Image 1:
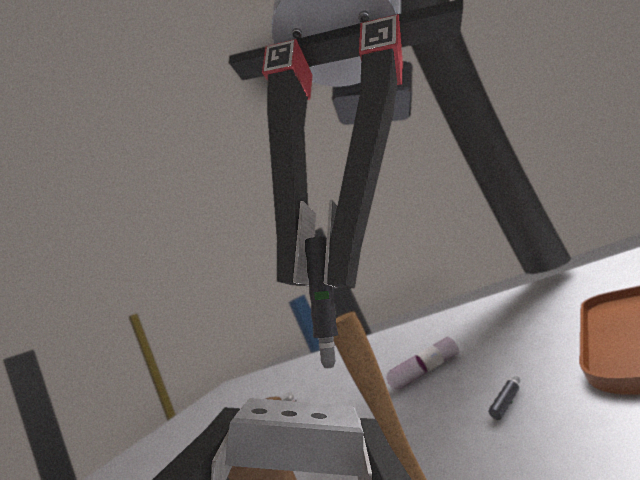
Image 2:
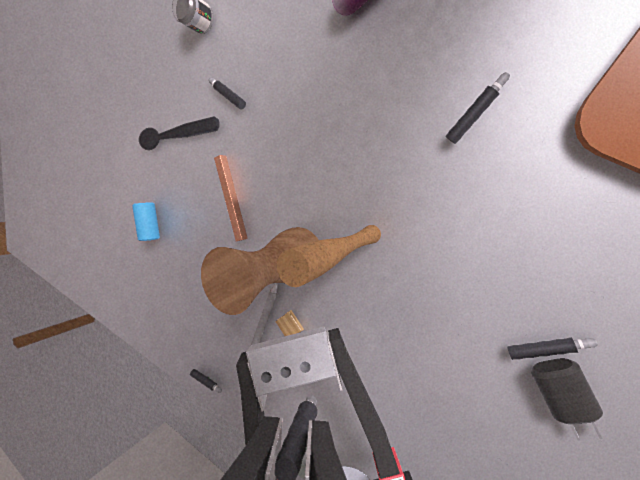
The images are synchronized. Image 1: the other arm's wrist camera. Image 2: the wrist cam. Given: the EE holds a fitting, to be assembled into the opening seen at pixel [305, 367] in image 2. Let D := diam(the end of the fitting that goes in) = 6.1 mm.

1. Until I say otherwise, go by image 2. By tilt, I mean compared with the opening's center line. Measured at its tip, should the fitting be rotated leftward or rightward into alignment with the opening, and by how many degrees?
Leftward, 9°

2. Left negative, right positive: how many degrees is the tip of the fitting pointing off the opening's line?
9°

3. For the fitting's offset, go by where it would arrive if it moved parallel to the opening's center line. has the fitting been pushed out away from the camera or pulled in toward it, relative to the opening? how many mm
pushed out away from the camera, 9.0 mm

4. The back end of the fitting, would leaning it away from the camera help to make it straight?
No

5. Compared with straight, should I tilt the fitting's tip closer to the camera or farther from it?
Farther from the camera.

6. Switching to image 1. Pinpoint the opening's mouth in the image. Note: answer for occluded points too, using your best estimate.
(318,415)

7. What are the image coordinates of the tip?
(328,367)

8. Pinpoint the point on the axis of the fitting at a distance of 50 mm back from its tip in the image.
(316,246)

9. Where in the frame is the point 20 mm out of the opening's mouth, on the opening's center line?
(322,365)

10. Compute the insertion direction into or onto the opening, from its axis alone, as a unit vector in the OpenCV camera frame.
[-0.07, 0.97, -0.22]

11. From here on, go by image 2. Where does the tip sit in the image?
(312,398)

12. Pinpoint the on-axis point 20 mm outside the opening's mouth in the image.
(303,380)

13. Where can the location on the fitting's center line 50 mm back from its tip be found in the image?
(287,464)

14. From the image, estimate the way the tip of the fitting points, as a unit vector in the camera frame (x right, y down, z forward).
[0.17, 0.00, 0.99]

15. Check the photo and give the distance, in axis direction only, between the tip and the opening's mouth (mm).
21.3 mm

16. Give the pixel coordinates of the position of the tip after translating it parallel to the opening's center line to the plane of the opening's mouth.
(313,382)

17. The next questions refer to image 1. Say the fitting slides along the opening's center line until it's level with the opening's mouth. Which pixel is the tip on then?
(325,425)

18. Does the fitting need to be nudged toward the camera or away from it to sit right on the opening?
Away from it

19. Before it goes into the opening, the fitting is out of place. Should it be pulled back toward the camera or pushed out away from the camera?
Pushed out
